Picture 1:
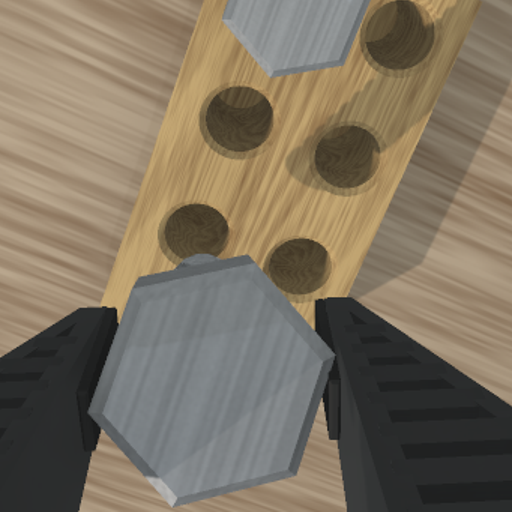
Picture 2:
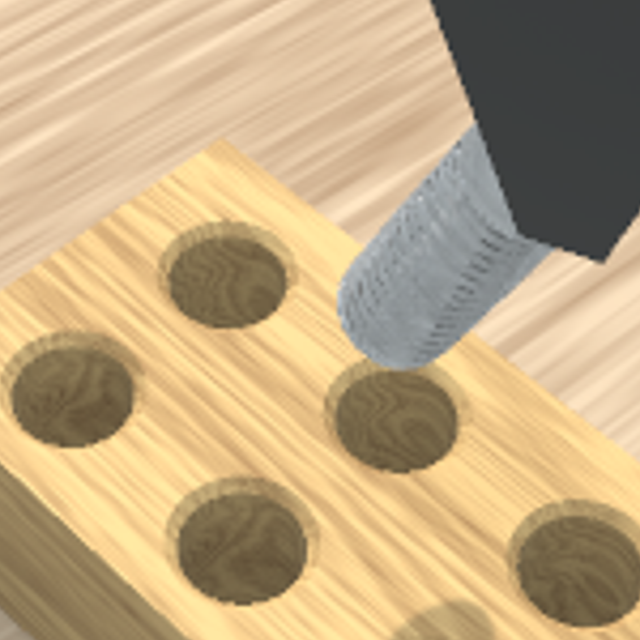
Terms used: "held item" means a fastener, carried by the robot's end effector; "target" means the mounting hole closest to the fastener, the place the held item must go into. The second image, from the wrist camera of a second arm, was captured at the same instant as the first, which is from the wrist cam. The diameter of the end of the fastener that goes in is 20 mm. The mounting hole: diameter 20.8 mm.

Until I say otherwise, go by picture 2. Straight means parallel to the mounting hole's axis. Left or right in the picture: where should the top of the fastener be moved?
Left
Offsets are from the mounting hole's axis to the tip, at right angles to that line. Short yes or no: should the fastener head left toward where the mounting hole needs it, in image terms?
No
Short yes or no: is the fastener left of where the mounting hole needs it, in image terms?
Yes
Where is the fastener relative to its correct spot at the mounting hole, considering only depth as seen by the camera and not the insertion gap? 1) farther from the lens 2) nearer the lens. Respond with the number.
2
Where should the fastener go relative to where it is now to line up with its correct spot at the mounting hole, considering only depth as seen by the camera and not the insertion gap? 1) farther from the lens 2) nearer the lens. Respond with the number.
1
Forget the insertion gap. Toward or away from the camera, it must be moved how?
Away from the camera
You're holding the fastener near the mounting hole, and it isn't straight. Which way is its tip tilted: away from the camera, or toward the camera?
away
